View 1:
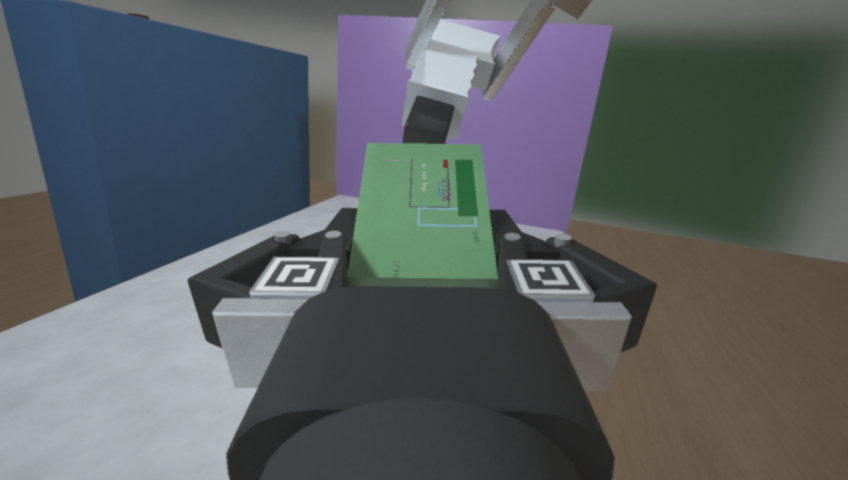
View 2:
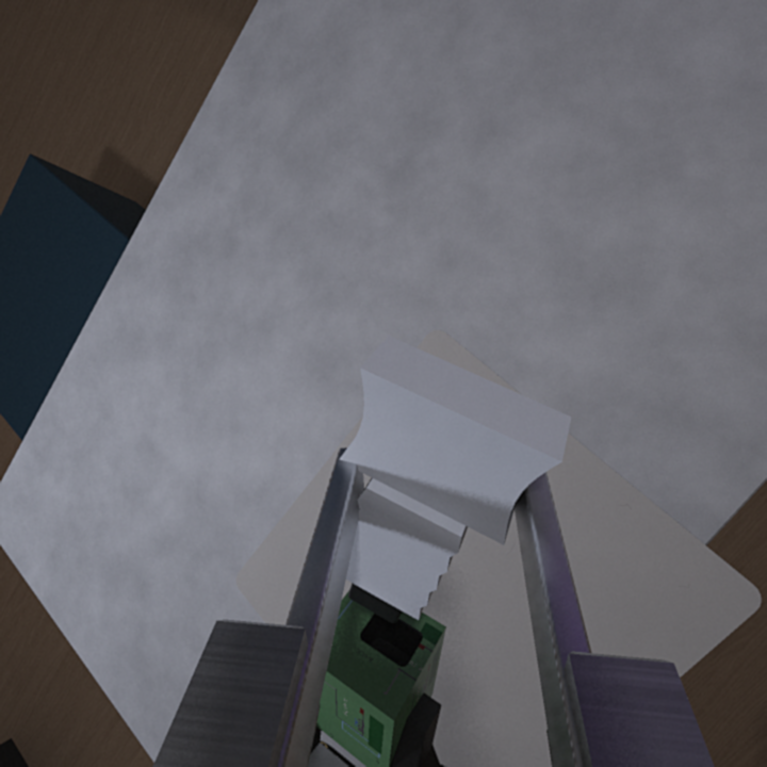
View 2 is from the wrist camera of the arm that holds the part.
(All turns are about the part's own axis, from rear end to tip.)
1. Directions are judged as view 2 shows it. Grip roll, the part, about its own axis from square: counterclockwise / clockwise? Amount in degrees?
Clockwise, 18°
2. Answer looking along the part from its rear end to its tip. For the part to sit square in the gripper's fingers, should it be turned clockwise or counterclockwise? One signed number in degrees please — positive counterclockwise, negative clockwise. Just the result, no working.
18
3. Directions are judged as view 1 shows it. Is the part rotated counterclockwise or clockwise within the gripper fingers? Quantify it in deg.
Counterclockwise, 18°
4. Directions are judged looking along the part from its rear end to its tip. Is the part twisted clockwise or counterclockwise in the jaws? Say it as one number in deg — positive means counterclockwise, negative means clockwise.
-18
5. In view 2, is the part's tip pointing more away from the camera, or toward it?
Away
